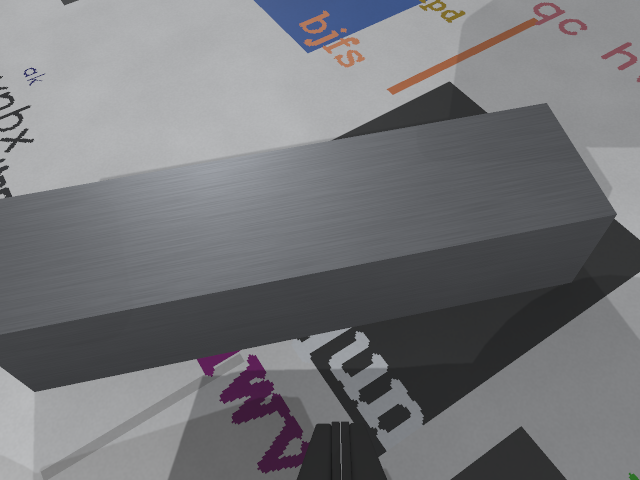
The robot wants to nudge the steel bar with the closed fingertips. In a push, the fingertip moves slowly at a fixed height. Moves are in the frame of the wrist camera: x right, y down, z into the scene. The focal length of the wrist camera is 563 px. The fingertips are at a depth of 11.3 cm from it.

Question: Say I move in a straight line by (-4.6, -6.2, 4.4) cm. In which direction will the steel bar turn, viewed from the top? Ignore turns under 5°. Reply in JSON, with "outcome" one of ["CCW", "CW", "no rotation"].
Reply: {"outcome": "CW"}

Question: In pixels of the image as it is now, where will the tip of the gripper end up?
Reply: (168, 164)

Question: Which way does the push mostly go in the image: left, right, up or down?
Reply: up

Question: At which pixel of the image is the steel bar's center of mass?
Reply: (297, 243)

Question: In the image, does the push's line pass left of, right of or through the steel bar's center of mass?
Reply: Left of it
